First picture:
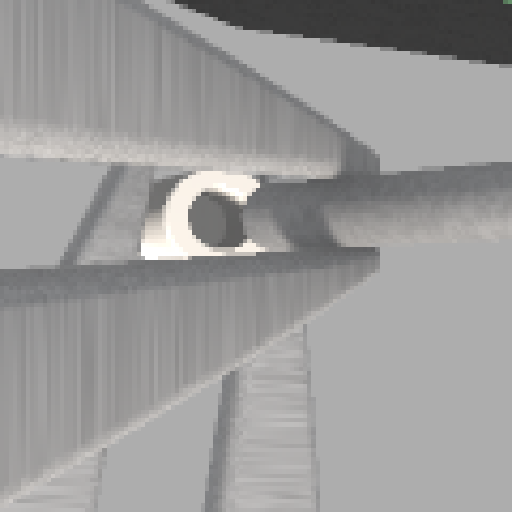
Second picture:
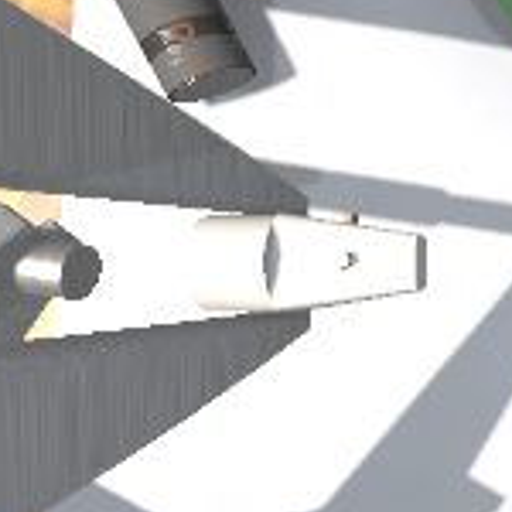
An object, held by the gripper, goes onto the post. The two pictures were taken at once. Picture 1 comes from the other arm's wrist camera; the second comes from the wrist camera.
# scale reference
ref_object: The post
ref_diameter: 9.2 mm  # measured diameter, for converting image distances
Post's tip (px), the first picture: [274, 217]
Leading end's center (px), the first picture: [223, 218]
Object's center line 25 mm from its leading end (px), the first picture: [154, 231]
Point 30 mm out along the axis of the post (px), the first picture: [142, 226]
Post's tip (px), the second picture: [81, 272]
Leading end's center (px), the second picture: [209, 264]
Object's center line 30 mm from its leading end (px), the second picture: [399, 262]
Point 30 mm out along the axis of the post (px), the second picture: [272, 305]
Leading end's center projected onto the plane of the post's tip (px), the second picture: [93, 244]
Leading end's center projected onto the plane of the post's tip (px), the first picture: [306, 212]

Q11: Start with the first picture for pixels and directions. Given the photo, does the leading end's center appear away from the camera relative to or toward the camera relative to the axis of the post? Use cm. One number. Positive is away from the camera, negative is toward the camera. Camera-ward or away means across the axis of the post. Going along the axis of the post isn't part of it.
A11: 0.48

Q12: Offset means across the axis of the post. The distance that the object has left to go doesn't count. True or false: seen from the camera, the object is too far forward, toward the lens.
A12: False

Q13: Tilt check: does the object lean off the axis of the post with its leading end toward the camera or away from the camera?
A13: Toward

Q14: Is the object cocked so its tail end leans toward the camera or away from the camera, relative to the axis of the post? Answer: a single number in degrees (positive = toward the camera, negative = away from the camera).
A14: -10

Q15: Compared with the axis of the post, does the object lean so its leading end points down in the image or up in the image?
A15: Up
